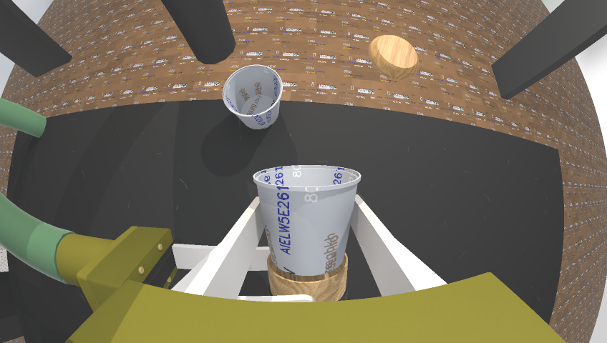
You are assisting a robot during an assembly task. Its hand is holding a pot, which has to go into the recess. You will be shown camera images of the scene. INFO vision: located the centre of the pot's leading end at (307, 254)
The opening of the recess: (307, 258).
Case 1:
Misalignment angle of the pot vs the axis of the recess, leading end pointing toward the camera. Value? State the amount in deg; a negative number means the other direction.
0
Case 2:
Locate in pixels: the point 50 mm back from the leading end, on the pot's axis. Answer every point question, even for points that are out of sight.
(307, 182)
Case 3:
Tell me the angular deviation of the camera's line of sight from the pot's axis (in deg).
58°
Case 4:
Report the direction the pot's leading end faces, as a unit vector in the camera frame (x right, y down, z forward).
[0.01, 0.98, 0.19]
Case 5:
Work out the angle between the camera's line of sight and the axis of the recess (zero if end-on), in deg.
57°
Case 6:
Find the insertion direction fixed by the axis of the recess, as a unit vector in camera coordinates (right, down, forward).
[0.02, 0.98, 0.19]
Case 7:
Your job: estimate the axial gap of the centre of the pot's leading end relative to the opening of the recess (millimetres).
3.1 mm
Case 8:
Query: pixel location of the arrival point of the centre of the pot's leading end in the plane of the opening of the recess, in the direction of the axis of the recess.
(307, 258)
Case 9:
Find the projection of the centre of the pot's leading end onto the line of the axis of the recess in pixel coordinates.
(307, 254)
